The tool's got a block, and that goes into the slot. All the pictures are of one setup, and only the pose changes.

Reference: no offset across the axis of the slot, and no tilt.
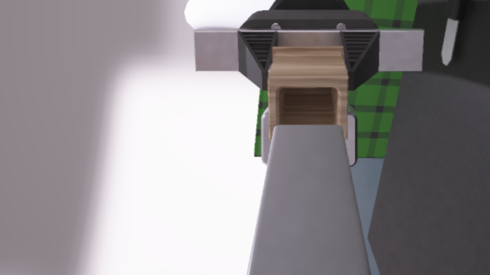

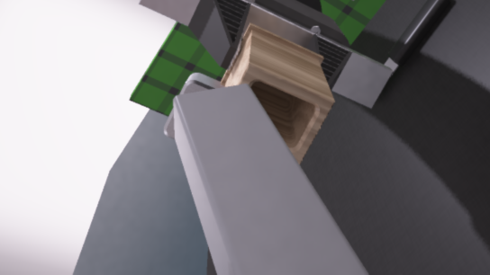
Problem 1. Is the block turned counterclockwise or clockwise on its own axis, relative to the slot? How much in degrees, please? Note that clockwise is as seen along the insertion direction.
24.5° counterclockwise

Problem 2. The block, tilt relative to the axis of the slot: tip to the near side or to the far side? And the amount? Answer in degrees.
10.7° to the near side

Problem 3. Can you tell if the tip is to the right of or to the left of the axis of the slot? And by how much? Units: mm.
17 mm left

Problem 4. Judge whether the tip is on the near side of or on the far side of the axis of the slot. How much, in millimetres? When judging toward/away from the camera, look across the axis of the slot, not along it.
6 mm to the near side
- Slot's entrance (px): [275, 117]
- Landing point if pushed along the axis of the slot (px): [216, 94]
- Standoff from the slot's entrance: 11 mm

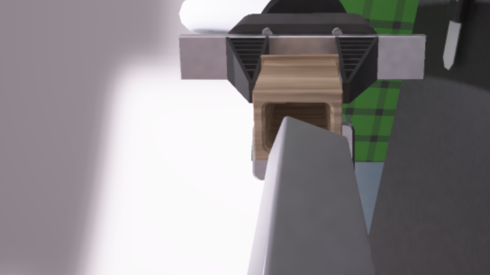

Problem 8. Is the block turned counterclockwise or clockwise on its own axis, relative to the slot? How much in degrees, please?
21.0° clockwise

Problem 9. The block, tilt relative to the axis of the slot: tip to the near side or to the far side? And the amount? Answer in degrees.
0.0°

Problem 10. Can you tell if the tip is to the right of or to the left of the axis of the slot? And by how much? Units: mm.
3 mm right

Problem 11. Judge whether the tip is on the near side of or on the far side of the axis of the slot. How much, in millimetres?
0 mm
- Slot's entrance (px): [297, 127]
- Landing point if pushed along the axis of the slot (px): [308, 128]
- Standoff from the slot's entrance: 13 mm

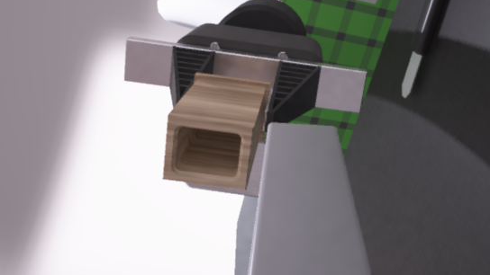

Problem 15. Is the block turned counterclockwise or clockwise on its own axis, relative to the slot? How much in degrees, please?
3.5° counterclockwise

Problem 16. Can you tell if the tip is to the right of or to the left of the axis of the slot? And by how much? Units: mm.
26 mm right

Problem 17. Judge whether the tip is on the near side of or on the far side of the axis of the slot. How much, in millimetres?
18 mm to the near side
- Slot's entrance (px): [207, 153]
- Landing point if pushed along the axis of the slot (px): [301, 123]
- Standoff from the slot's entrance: 16 mm

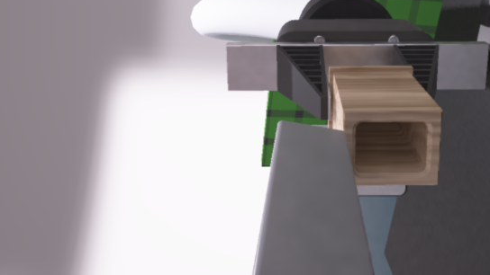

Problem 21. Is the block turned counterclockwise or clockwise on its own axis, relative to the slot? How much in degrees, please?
10.3° clockwise

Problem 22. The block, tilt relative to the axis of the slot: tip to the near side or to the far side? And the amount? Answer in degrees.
0.1° to the near side

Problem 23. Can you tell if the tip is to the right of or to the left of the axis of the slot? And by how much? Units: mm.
22 mm left

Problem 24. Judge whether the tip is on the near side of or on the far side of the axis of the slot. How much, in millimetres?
6 mm to the near side
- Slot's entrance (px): [391, 149]
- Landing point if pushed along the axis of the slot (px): [308, 147]
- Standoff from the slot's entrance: 0 mm

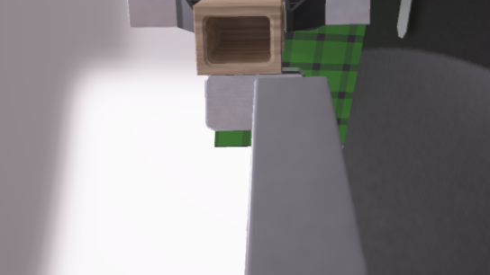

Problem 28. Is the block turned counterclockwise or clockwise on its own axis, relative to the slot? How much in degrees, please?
0.0°

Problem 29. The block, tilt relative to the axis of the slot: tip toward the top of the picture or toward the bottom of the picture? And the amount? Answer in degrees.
17.5° up

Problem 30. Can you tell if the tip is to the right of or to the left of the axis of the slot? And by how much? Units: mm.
15 mm right

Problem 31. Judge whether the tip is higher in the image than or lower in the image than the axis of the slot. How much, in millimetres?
10 mm lower
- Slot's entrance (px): [238, 40]
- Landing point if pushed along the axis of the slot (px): [288, 70]

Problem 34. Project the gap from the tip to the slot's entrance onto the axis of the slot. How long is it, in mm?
Hard to tell from nearly end-on: probably 23 to 37 mm. A look from the side would help.

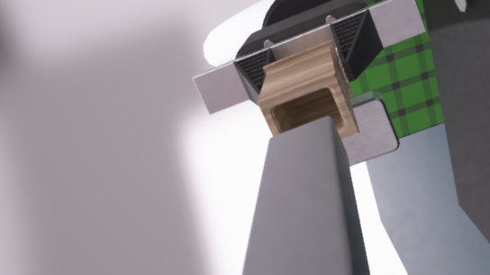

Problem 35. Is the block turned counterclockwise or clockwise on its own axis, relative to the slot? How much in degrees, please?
0.0°

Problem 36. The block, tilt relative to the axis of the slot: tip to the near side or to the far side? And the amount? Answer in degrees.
0.0°

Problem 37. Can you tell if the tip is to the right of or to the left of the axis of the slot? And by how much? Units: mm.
0 mm

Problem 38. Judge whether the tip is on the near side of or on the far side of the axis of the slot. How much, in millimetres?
0 mm
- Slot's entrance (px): [308, 118]
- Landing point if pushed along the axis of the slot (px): [308, 117]
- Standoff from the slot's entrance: 21 mm

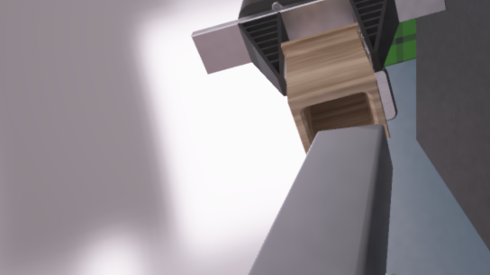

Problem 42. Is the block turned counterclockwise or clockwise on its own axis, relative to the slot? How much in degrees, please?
1.4° clockwise

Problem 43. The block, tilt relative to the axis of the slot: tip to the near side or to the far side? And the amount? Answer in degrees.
15.5° to the far side

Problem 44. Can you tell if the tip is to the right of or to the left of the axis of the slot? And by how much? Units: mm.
2 mm right

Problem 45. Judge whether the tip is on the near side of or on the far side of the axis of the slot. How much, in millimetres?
0 mm
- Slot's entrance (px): [340, 121]
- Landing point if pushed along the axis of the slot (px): [346, 120]
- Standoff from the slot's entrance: 14 mm
